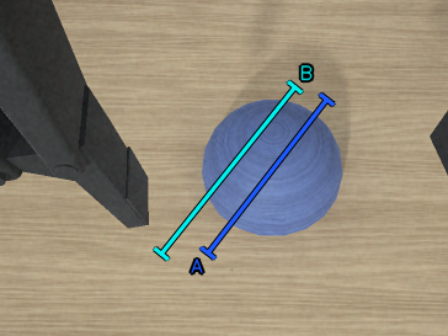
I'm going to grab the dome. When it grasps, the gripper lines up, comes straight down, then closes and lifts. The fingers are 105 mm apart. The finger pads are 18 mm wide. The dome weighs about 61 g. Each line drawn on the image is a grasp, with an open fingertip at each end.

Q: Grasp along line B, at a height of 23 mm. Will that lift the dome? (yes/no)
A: no
